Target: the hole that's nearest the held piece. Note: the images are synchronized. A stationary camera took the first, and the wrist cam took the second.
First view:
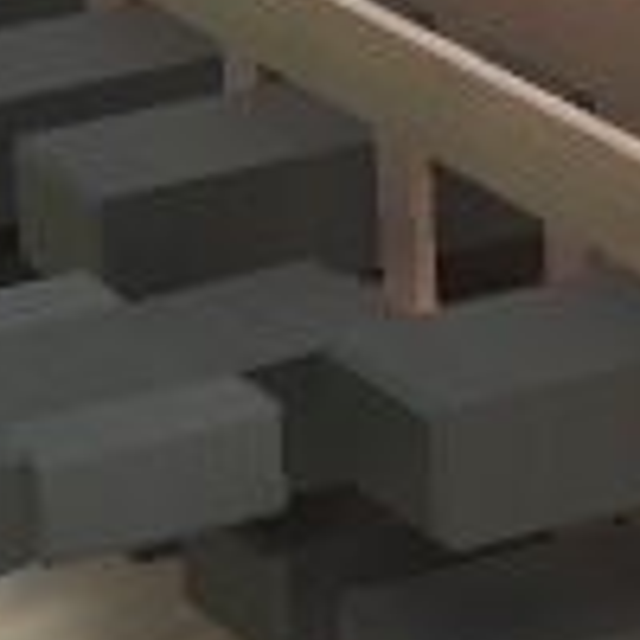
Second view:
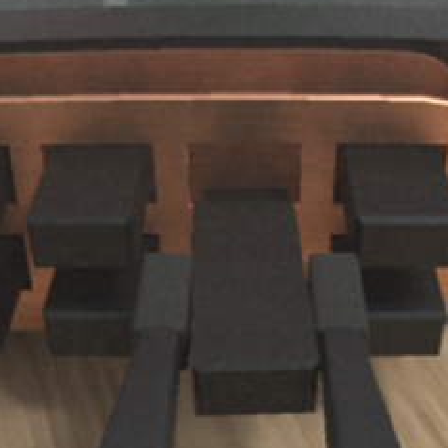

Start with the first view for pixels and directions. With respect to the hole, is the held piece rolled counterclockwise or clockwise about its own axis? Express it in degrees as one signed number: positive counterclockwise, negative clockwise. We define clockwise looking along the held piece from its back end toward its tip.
0
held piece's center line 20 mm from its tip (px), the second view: (247, 285)
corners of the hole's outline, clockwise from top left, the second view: (186, 142), (302, 142), (300, 207), (189, 207)
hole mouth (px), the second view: (244, 175)

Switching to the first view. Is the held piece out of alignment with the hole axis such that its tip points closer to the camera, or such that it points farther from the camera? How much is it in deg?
3° farther

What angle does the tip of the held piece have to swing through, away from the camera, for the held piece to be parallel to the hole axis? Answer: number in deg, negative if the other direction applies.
-3
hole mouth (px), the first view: (480, 270)

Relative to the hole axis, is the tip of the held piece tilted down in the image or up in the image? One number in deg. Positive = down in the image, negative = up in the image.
-1
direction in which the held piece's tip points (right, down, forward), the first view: [0.89, -0.23, 0.40]
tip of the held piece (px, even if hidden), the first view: (381, 354)
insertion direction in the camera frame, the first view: [0.91, -0.22, 0.36]
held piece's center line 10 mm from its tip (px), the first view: (275, 381)
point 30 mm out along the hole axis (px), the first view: (150, 345)
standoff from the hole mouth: 9.3 mm
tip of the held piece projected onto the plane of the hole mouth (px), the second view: (243, 198)
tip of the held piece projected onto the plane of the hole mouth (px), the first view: (481, 330)
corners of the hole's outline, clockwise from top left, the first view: (410, 145), (544, 220), (552, 398), (419, 317)
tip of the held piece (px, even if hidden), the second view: (243, 223)

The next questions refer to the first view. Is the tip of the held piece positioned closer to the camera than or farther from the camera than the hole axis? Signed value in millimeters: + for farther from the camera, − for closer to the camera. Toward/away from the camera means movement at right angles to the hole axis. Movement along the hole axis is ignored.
+2.3
